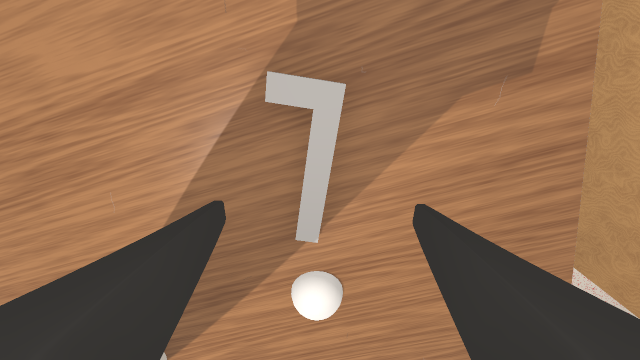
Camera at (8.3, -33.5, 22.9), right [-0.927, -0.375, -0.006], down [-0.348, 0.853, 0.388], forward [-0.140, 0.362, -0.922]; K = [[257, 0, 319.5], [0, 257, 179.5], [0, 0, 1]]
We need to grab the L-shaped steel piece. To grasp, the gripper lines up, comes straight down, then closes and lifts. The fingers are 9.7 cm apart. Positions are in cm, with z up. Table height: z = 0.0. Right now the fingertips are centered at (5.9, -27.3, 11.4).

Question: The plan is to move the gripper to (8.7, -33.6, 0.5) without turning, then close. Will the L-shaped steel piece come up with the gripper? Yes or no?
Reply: No

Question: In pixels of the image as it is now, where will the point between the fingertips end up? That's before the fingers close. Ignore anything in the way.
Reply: (317, 67)

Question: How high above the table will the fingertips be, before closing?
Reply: 0.5 cm

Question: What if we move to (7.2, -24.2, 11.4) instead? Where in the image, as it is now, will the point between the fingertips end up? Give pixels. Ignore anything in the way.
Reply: (275, 250)

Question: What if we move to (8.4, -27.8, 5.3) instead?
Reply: (290, 152)
